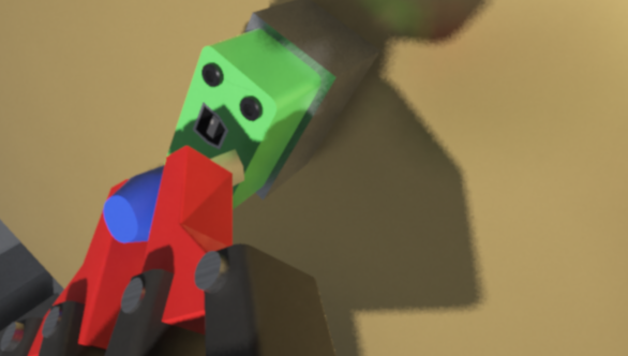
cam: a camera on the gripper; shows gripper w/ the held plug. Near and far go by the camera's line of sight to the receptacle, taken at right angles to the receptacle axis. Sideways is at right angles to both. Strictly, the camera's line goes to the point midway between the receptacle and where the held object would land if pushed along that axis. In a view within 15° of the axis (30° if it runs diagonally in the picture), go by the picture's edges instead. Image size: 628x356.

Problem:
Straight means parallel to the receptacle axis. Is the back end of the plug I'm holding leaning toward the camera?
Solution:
Yes.
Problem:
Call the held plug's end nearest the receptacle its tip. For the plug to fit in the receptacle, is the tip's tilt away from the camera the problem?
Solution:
Yes
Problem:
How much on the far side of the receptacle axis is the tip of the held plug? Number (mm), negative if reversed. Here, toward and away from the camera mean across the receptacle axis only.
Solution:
-4.3
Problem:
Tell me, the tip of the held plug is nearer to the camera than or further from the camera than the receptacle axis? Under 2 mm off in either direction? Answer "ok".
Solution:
nearer
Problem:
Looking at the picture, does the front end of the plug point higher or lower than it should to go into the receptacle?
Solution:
lower
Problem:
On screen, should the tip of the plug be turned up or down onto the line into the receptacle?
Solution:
up
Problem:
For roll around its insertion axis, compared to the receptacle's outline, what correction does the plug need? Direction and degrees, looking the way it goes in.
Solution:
Counterclockwise 26°
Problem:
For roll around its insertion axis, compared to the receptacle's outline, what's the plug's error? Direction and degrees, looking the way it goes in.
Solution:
Clockwise 26°
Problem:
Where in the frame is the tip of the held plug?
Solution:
(229, 169)
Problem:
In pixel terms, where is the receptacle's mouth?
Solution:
(210, 127)
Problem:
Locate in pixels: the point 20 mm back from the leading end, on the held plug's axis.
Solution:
(170, 196)
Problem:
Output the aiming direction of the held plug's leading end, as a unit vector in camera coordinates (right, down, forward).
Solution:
[0.50, -0.14, 0.85]
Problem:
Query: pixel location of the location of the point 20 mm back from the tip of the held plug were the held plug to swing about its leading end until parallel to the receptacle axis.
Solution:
(164, 213)
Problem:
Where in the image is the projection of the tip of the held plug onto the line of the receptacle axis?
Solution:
(196, 135)
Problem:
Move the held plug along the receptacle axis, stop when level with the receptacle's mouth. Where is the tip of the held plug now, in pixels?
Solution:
(243, 160)
